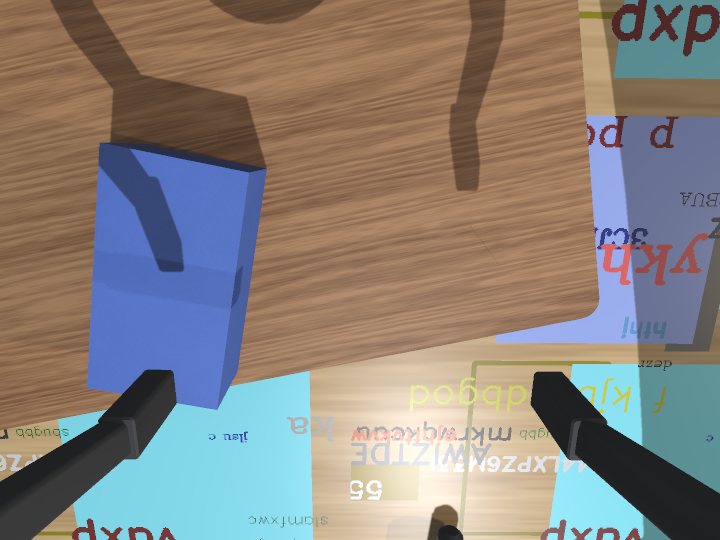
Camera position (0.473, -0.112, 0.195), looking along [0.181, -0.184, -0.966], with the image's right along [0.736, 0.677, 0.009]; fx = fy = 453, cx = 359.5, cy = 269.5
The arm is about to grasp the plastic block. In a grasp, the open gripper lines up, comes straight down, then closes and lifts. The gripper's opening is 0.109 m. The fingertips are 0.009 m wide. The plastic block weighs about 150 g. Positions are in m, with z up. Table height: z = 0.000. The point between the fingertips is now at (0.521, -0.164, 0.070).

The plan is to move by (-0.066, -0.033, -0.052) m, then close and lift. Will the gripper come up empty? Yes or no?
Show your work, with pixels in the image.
Open fingertips: (43, 276) and (313, 277)
Their height above the table: 0.018 m
Way in: clear.
The fingers overlap it by 0.015 m from their tips.
Width at the pads: 0.053 m
Once gripped, the pads press on it about 10° from head-on.
Weight: about 150 g
Center of mass: (179, 275), 0.001 m horizontally from the middle of where it's gripped
The pads can hold that.
Answer: No
